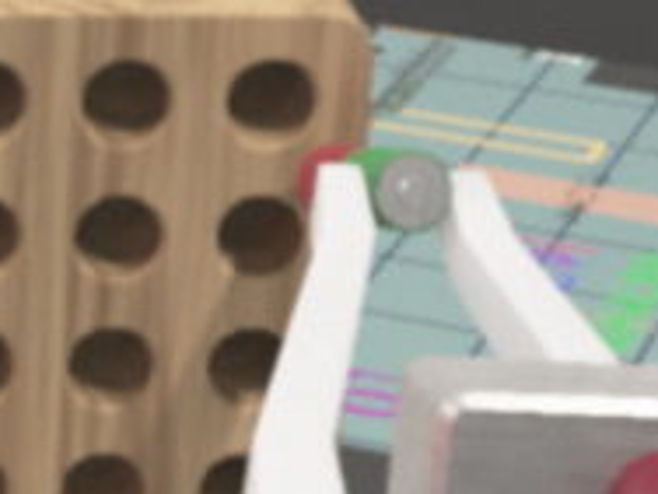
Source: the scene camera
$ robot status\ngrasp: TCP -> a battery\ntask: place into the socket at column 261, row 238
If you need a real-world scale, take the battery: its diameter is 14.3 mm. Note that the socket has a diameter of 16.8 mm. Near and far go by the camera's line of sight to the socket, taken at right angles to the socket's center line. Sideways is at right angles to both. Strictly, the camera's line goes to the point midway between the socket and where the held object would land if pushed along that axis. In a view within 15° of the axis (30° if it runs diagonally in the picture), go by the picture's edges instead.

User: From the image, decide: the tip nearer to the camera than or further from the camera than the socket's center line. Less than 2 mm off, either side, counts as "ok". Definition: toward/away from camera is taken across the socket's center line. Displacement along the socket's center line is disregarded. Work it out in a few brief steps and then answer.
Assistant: Tip at (333, 182), socket at (261, 238)
Gap along the axis ≈ 6.5 mm
Pushed straight in, it lands at (326, 169)
Its miss has a component of 36.3 px nearer to the camera
Scale that way ≈ 4.82 px/mm
Offset = 36.3 / 4.82 = 7.5 mm
Answer: Nearer
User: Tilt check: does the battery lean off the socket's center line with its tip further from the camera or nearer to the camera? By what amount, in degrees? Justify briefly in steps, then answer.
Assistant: Tip at (333, 182)
50 mm back along its center line: (413, 191)
If it were straight, that would be at (385, 288)
The difference has a component of 69.2 px nearer to the camera
At about 5.25 px/mm, that's 69.2 / 5.25 = 13.2 mm
Its rear end leans asin(13.2 / 50) = 15° that way, so its tip points further from the camera
Answer: Further, 15 degrees
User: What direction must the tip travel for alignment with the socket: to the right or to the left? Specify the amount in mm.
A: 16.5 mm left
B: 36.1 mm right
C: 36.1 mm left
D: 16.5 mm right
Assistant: A
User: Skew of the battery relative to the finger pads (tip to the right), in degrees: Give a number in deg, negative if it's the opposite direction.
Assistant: -6
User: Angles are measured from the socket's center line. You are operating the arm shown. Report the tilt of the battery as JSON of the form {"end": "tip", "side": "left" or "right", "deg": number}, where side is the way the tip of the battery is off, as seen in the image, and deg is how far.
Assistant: {"end": "tip", "side": "left", "deg": 13}
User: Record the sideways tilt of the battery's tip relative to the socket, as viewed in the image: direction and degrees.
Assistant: Left, 13°
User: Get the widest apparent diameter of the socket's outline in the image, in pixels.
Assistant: 89 px
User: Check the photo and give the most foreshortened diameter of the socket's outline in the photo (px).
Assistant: 80 px
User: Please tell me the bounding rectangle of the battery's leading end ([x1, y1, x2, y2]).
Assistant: [295, 144, 370, 219]
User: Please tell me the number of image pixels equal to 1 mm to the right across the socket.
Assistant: 5.3
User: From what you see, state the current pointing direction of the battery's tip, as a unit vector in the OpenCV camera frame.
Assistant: [-0.09, -0.08, 0.99]
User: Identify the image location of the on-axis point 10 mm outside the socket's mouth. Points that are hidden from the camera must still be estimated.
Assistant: (269, 259)
